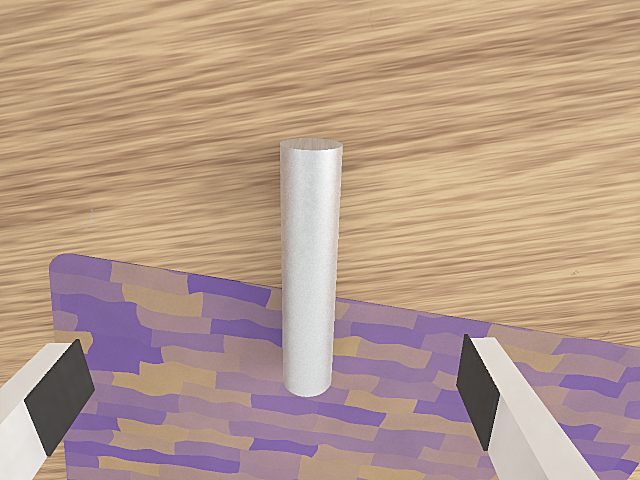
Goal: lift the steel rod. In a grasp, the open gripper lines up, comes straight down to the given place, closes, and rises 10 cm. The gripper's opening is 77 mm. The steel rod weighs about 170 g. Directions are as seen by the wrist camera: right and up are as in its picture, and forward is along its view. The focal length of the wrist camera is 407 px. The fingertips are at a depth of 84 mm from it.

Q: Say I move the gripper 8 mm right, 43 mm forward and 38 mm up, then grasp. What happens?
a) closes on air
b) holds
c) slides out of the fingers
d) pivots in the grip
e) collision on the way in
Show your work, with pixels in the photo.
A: Open fingertips: (192, 200) and (439, 197)
Their height above the table: 6 mm
Way in: clear.
The fingers overlap it by 12 mm from their tips.
Width at the pads: 18 mm
Once gripped, the pads press on it head-on.
Weight: about 170 g
Center of mass: (309, 276), 26 mm horizontally from the middle of where it's gripped
The pads can hold that.
Answer: b
